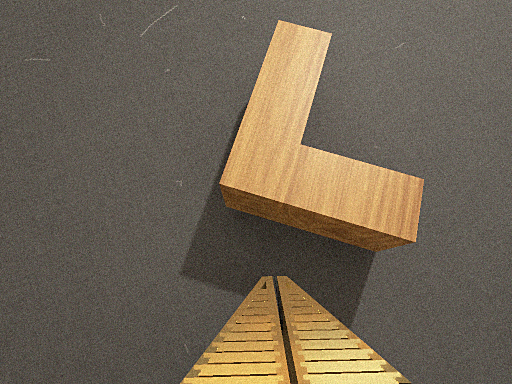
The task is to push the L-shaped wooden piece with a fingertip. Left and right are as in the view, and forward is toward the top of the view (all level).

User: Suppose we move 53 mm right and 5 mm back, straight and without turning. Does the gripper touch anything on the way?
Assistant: No

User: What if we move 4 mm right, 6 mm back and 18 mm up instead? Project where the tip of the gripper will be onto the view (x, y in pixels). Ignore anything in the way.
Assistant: (291, 300)

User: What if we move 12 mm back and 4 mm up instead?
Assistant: (275, 316)
